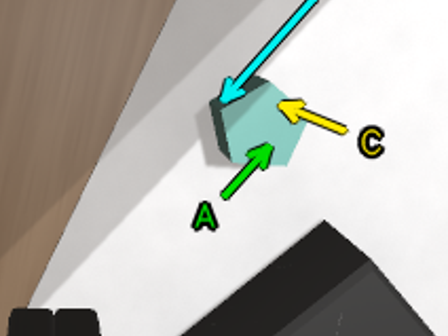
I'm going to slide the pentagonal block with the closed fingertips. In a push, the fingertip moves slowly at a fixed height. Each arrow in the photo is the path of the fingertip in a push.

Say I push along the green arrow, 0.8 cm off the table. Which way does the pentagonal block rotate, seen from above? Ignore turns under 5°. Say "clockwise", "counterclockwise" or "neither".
counterclockwise
